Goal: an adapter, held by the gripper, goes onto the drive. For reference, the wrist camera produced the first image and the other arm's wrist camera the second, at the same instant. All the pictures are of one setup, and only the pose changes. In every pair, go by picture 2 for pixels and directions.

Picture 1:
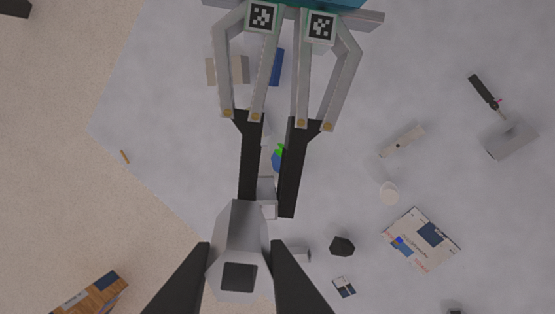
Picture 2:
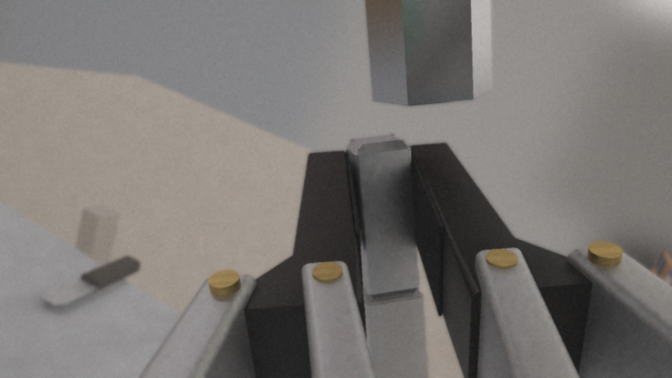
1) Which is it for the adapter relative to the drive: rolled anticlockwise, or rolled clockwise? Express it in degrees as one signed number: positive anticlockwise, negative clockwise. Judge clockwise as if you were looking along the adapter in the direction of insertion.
-9
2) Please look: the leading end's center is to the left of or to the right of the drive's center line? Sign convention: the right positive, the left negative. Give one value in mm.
13.2
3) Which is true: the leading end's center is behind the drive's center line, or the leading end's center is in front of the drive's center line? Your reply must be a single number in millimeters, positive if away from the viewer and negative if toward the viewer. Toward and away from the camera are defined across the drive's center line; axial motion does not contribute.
3.5
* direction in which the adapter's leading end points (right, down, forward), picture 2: [0.09, 0.96, 0.28]

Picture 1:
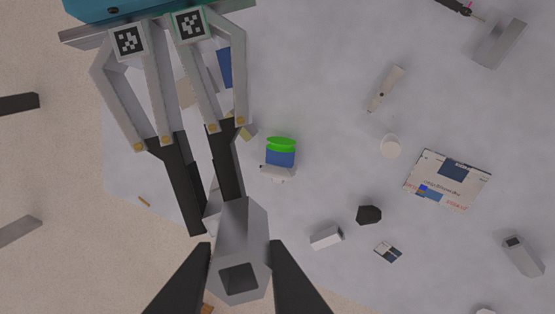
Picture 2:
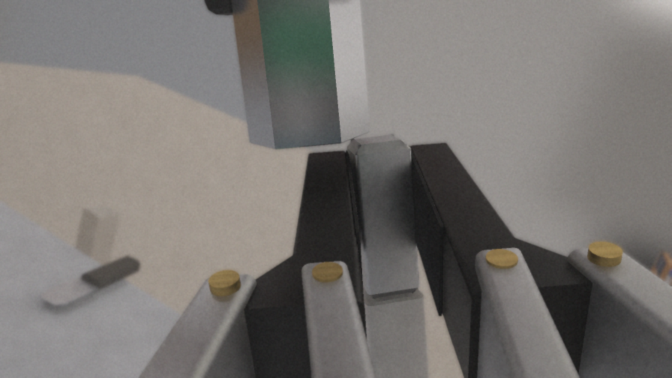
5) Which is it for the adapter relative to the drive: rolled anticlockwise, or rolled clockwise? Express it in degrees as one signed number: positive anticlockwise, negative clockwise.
-7
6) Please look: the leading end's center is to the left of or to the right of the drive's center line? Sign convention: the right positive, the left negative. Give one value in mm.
-15.0
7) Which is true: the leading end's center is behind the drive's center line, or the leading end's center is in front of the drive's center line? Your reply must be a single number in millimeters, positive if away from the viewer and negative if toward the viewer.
-2.4
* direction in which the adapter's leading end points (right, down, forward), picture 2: [0.09, 0.97, 0.24]

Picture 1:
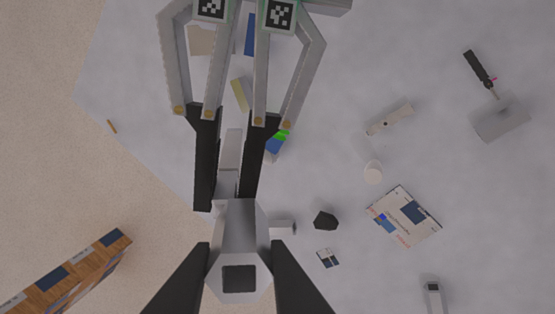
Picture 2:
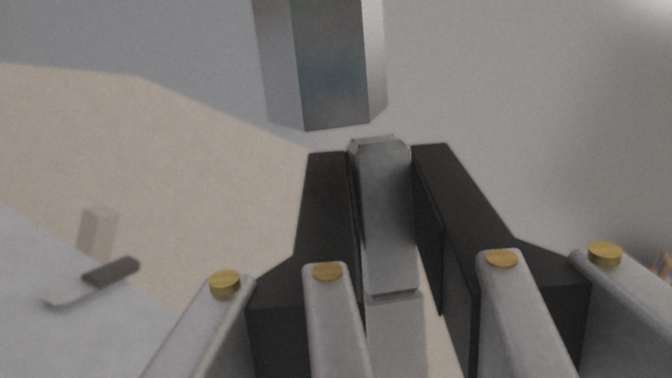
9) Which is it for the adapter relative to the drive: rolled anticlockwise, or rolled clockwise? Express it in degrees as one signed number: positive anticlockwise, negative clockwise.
0
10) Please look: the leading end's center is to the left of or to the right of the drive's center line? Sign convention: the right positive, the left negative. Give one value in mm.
-10.1
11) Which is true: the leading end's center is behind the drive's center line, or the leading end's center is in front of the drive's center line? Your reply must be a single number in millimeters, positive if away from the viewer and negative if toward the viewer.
-1.8
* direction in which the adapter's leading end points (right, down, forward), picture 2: [0.09, 0.93, 0.37]
